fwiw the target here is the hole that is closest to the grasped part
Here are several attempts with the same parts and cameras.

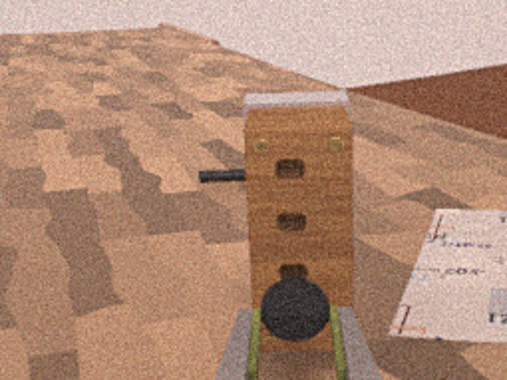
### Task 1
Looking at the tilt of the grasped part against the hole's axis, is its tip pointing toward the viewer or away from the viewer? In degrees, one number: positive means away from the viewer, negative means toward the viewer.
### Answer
5.8
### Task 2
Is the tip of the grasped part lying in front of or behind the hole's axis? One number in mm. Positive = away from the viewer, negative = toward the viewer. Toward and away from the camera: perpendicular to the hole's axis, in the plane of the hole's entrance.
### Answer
2
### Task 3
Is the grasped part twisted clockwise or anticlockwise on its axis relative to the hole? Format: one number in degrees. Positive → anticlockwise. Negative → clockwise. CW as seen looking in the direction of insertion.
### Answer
0.0
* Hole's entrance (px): (293, 273)
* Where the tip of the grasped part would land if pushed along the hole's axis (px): (293, 278)

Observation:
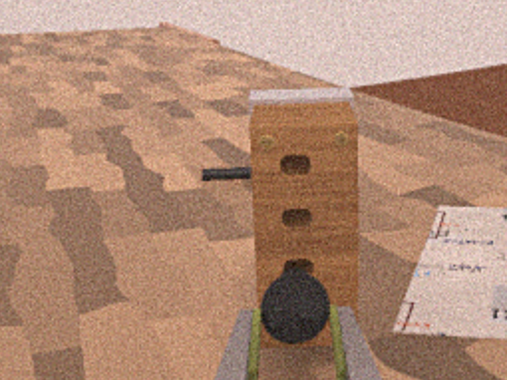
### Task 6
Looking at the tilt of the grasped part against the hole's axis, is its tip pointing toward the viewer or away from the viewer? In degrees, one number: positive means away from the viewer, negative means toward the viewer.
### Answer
0.0
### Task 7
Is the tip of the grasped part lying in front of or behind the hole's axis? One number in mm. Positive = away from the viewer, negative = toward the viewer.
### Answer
0
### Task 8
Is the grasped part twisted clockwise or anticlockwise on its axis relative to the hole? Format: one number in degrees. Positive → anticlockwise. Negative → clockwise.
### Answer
6.8
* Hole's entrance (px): (298, 269)
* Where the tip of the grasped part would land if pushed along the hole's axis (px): (293, 270)

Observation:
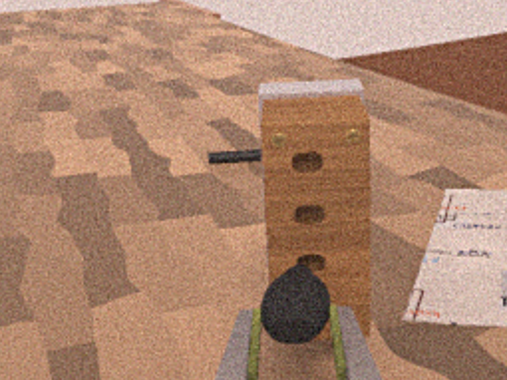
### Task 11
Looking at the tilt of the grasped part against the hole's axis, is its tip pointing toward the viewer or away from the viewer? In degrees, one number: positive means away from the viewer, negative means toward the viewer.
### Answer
0.3
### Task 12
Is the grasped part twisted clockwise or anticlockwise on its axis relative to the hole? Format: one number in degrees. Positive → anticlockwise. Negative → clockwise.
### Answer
1.4
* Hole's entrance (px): (311, 264)
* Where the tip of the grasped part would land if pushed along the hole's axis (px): (299, 264)
